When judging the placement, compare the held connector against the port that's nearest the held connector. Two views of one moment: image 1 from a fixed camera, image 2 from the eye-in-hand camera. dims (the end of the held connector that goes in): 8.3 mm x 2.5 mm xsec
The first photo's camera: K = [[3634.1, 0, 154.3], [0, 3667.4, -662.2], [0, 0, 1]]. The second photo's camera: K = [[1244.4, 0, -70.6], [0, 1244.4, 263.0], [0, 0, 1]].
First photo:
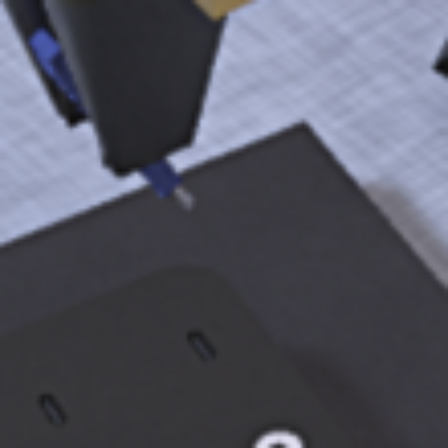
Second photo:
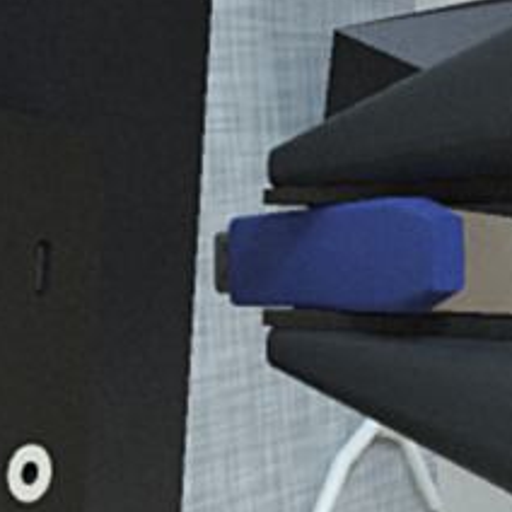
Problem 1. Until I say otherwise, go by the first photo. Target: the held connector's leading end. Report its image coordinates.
(179,196)
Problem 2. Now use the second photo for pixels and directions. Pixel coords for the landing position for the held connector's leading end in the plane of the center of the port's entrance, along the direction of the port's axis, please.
(43,261)
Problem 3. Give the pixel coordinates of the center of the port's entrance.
(43,267)
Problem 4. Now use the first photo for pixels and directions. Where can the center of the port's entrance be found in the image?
(201,345)
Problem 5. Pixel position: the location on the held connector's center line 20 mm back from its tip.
(124,134)
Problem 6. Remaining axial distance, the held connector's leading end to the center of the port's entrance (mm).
34.1 mm
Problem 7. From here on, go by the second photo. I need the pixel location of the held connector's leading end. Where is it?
(222,262)
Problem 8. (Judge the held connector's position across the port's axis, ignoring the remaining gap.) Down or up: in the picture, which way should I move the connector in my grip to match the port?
down
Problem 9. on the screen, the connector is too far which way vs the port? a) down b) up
b
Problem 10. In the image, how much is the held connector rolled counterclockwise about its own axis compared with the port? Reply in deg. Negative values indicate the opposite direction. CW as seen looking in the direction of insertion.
5
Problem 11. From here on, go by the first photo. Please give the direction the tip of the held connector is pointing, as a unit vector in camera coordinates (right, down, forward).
[0.48, 0.67, 0.56]
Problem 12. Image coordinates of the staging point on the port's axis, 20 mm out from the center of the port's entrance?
(190,260)
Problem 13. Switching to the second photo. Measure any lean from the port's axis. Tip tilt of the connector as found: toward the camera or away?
As found, the tip is tilted 26° away from the camera.
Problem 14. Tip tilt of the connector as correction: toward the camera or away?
As correction, the tip should be tilted 26° toward the camera.
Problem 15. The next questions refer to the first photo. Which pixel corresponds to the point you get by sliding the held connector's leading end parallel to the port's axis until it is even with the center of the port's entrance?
(199,342)
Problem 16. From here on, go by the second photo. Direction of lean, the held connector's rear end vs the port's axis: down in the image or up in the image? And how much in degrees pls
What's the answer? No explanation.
up, 1 degree
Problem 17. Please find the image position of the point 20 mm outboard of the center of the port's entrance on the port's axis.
(141,269)
